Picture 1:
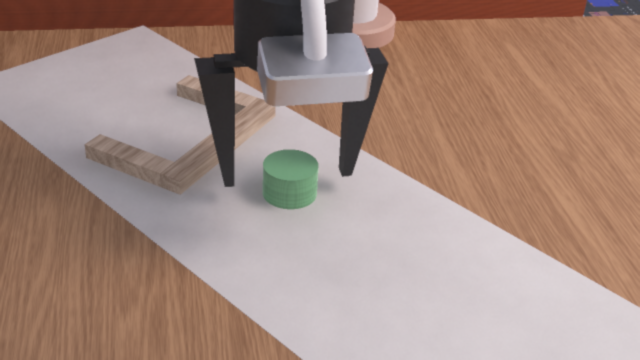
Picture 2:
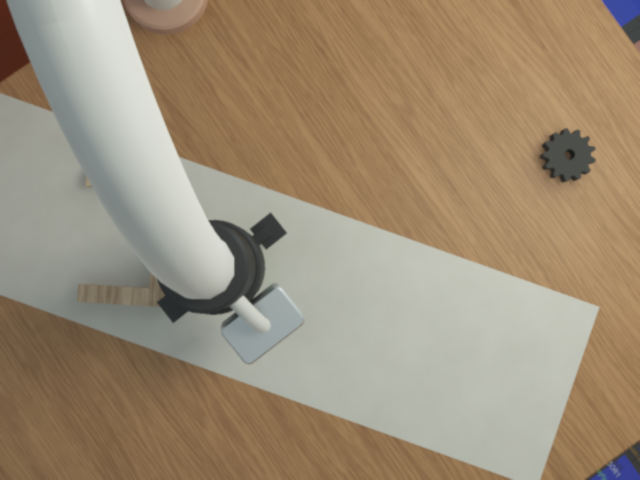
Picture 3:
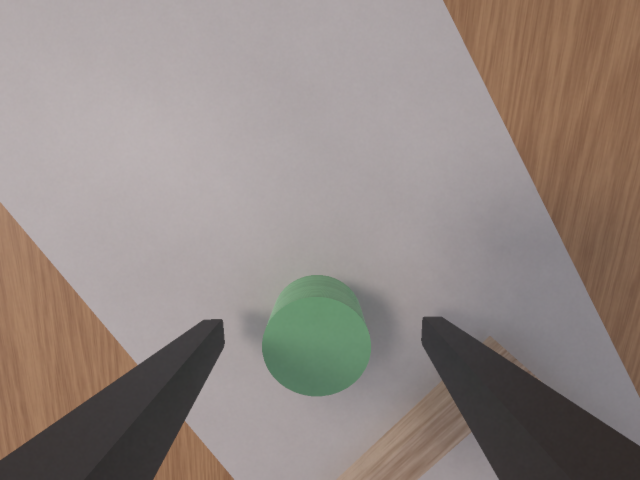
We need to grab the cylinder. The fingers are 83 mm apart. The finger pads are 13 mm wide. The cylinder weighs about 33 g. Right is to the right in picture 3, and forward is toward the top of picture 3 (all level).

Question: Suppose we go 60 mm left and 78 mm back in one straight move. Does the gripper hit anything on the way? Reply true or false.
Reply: false
